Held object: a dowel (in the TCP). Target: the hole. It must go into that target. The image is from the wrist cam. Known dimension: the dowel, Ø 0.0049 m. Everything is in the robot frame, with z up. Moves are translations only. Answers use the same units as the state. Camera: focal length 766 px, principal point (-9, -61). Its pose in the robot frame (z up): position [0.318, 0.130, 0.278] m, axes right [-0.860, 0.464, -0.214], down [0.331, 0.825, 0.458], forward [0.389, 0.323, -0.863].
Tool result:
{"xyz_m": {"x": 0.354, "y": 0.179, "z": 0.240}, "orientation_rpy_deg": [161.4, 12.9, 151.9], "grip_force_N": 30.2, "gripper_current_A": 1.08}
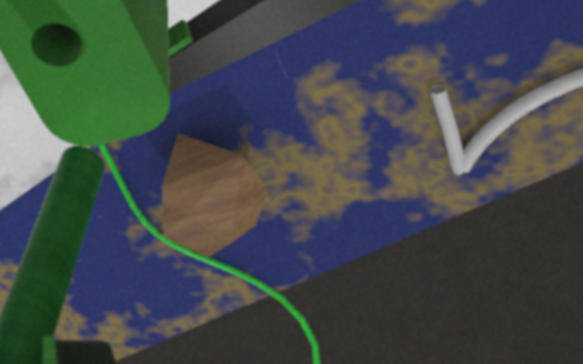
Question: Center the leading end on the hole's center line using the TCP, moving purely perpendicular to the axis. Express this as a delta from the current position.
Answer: {"x": 0.001, "y": -0.008, "z": 0.000}
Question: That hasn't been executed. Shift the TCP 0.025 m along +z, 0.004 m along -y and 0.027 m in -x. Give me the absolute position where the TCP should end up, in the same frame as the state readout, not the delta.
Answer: {"x": 0.327, "y": 0.175, "z": 0.265}
